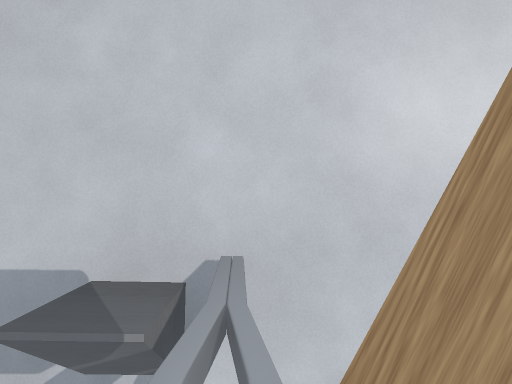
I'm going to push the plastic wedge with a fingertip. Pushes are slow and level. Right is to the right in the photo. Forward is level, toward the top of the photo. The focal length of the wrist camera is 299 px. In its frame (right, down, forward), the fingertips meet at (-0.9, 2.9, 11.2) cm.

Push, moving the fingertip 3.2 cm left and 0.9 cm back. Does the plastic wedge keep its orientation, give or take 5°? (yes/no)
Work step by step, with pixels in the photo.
The push goes from (232, 270) to (145, 293).
In the photo, it goes mostly left.
The center of mass is at (119, 330). Projected to the push's height, it's at (129, 321).
The push's line passes above the center of mass.
Pushing left, above the center of mass, turns it counterclockwise.
Answer: no
